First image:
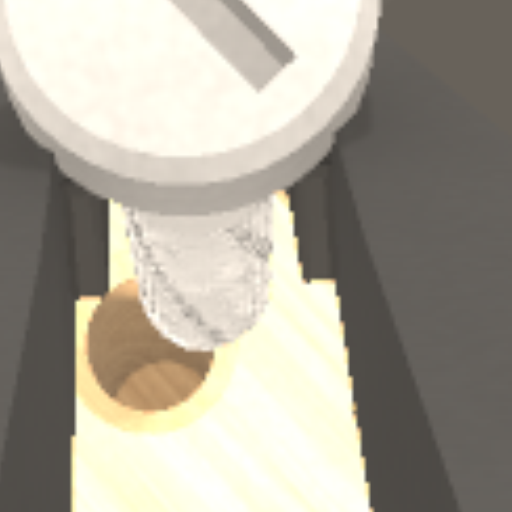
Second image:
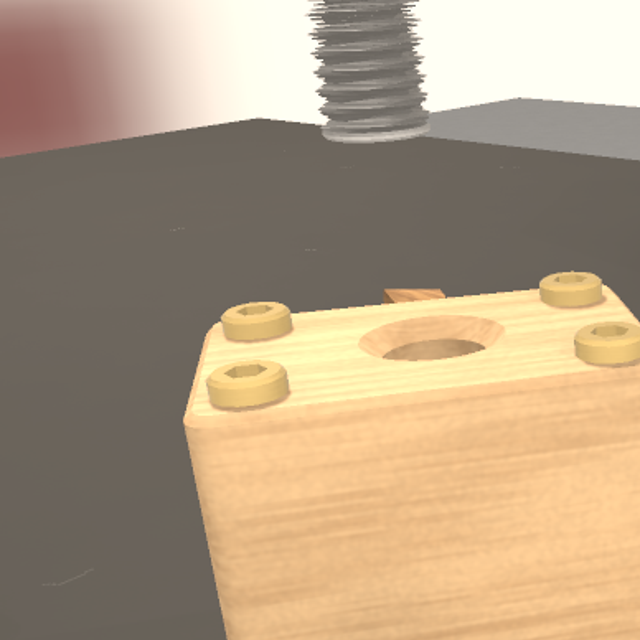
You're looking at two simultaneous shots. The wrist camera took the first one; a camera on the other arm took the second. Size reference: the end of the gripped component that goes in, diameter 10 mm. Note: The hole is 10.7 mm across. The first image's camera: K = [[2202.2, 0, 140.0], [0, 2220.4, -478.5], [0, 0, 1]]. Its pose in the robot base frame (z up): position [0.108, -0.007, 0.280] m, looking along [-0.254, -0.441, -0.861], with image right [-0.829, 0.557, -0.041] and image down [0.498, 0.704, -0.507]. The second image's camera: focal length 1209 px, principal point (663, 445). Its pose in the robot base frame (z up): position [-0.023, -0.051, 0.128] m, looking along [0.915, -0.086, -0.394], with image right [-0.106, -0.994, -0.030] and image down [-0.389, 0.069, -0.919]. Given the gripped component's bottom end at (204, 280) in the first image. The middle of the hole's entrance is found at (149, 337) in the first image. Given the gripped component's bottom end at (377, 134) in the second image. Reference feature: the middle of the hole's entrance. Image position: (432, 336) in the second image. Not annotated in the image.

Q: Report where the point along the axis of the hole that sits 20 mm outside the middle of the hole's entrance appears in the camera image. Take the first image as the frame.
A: (139, 286)

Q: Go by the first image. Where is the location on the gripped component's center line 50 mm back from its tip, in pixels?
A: (189, 80)

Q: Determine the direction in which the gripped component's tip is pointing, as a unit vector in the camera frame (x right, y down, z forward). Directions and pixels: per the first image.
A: [0.04, 0.51, 0.86]

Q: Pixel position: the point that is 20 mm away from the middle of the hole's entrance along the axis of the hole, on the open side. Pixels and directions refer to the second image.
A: (410, 134)

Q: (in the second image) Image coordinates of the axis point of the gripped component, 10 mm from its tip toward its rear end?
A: (363, 17)

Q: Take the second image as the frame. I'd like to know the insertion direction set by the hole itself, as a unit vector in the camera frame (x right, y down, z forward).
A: [0.03, 0.92, 0.39]

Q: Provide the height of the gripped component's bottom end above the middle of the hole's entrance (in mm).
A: 21 mm

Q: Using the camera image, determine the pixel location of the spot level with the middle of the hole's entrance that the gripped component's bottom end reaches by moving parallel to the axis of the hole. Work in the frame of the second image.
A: (403, 351)

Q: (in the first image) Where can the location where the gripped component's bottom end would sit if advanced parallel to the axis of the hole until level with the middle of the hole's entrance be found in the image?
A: (208, 335)

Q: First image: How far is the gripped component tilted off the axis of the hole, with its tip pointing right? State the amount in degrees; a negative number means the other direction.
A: 0.0

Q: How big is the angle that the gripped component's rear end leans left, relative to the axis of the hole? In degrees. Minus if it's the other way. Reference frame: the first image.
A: 0.0

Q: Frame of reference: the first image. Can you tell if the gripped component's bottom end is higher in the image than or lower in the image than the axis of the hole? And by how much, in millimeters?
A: 0 mm

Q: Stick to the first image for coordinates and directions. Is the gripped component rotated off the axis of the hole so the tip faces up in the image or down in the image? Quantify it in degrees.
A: down, 0.2 deg
